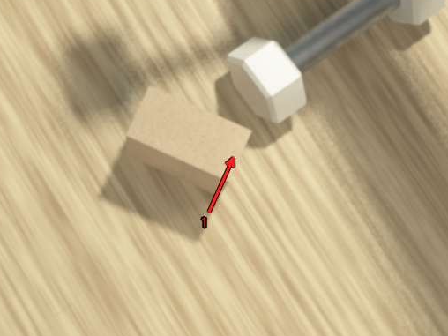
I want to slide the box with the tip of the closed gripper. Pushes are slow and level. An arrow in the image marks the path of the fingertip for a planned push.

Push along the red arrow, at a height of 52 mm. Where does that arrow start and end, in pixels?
From (209, 211) to (232, 158)

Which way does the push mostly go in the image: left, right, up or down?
up

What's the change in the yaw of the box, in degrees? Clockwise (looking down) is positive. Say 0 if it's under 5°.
-32
